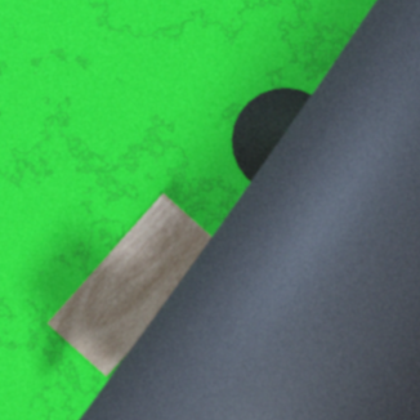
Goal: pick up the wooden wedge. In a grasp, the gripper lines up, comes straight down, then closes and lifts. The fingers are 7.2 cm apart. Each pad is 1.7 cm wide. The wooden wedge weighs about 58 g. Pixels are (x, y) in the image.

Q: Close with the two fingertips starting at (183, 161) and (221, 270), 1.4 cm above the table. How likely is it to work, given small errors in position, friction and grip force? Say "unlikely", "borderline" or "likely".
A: unlikely
